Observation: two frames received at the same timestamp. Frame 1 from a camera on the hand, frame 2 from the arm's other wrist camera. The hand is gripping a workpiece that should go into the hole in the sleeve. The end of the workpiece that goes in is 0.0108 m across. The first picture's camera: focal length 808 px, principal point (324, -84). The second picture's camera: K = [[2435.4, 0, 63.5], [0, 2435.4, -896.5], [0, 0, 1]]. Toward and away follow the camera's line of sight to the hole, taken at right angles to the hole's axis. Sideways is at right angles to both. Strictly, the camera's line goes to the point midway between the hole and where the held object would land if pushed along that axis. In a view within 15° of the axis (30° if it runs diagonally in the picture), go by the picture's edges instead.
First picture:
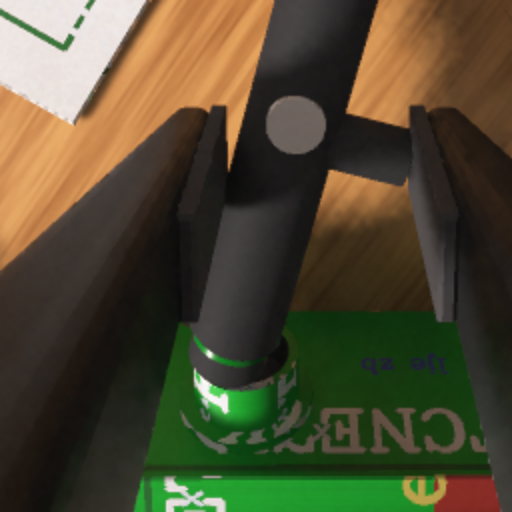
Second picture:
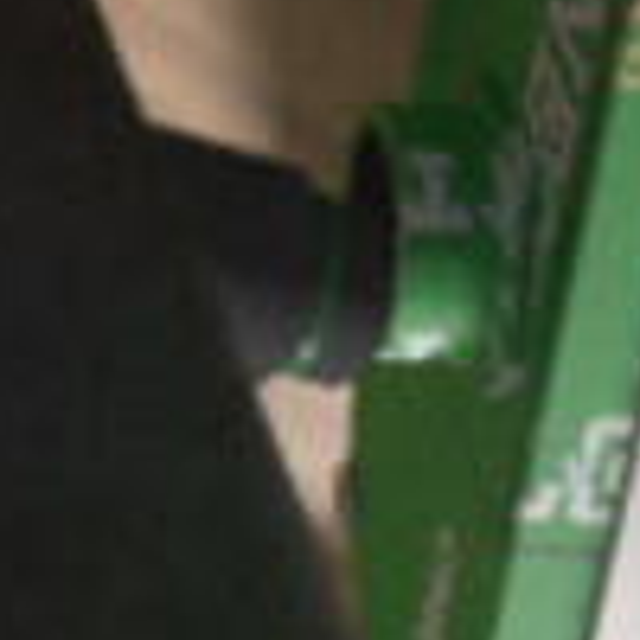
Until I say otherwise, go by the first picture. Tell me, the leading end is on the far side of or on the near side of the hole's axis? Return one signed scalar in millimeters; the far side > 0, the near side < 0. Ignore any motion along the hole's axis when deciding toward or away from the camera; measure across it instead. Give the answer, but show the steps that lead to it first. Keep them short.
The first picture: leading end at (226, 359), hole at (246, 351)
The second picture: leading end at (353, 296), hole at (371, 226)
Let g be the gap along the axis, d the offset away from the first picture's camera, and s the offset to the right in the first picture
s ≈ -2.8 mm
In the first picture it looks -0.8 mm out along the axis: 0.78 g + 0.63 d + 0.01 s = -0.8
In the second picture it looks 4.1 mm across the axis (down is positive): -0.56 d - 0.83 s = 4.1
Solving: g = 1.6 mm, d = -3.2 mm
=> -3.2

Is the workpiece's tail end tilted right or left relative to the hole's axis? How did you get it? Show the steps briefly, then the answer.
Leading end at (226, 359)
50 mm back along its center line: (320, 21)
If it were straight, that would be at (218, 12)
The difference has a component of 102.3 px right
At about 7.83 px/mm, that's 102.3 / 7.83 = 13.1 mm
Its tail end leans asin(13.1 / 50) = 15° that way, so its leading end points left
=> Right

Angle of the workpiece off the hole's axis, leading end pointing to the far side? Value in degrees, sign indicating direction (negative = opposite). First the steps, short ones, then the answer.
If it were straight, the workpiece would be seen about 51° from end-on
It's seen about 52° from end-on
Its tail end leans 52 - 51 = 1° to the far side, so its leading end points to the near side
=> -1

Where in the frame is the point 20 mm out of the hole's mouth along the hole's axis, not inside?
(244, 223)

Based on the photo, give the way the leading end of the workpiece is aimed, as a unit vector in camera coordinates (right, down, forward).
[-0.26, 0.95, 0.15]

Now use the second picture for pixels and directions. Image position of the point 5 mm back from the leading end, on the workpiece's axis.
(280, 275)

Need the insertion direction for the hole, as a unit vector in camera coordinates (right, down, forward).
[0.99, 0.10, 0.12]

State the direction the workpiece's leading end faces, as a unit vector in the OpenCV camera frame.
[0.92, 0.35, 0.16]

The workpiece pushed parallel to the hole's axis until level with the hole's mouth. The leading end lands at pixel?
(376, 297)

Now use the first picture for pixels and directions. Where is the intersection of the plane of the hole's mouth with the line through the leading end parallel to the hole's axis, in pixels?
(226, 369)
